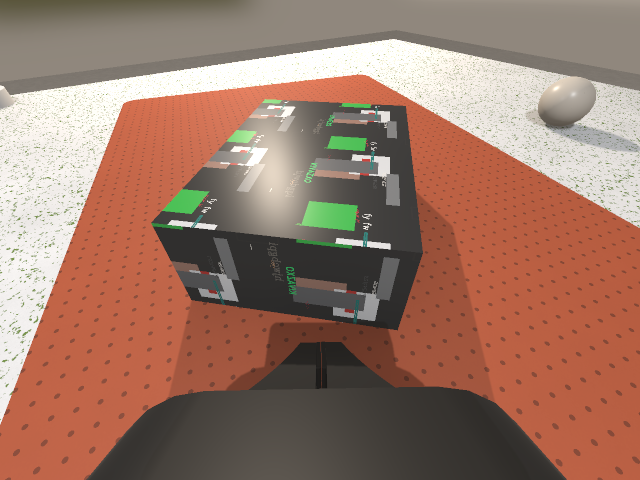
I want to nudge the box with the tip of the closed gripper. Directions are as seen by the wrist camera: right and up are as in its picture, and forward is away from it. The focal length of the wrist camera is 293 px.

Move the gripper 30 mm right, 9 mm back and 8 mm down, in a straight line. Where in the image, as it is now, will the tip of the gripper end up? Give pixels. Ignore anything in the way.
(395, 387)

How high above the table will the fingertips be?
13 mm

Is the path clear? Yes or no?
Yes

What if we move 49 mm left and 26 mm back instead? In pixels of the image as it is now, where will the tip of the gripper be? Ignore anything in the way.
(179, 388)

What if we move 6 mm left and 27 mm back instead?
(304, 389)
